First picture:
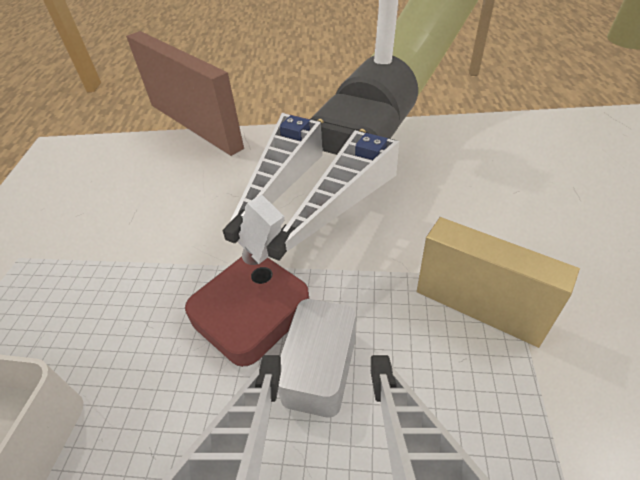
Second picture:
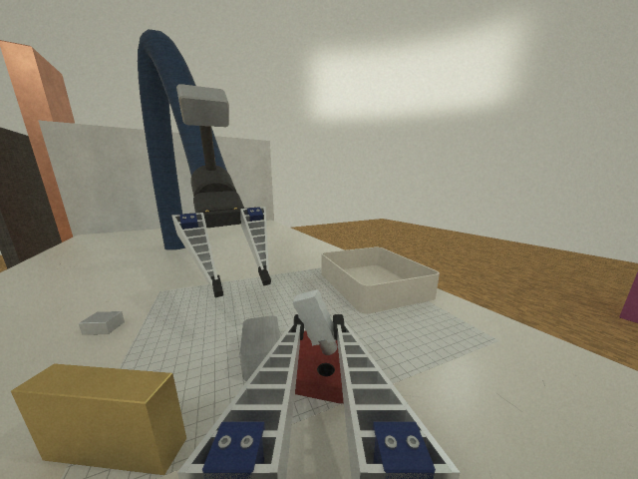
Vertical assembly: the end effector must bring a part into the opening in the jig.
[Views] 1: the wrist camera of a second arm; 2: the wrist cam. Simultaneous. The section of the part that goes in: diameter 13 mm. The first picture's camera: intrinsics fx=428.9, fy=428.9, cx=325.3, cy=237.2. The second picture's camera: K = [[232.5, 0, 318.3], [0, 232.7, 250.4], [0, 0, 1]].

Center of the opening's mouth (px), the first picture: (261, 275)
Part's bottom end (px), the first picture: (252, 256)
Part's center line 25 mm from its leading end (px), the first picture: (258, 235)
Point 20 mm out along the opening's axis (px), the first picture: (256, 255)
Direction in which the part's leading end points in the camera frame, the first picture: [-0.28, 0.53, 0.80]
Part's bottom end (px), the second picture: (330, 349)
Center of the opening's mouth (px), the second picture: (325, 369)
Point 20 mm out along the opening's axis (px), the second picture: (326, 348)
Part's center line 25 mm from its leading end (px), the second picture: (318, 324)
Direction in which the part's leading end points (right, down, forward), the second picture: [0.37, 0.89, 0.25]
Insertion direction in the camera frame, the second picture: [0.00, 0.96, 0.28]
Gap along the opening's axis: 18.5 mm
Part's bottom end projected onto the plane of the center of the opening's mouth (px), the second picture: (329, 368)
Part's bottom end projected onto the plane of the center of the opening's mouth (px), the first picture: (256, 275)

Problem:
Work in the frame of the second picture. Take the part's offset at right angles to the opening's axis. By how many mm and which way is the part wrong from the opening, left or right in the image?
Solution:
3.1 mm right

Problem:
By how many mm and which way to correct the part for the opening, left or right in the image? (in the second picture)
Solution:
3.1 mm left

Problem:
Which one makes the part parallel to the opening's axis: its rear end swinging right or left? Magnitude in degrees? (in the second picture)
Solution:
Right, 21.8°

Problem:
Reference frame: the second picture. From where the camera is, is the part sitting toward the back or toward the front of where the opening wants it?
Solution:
back
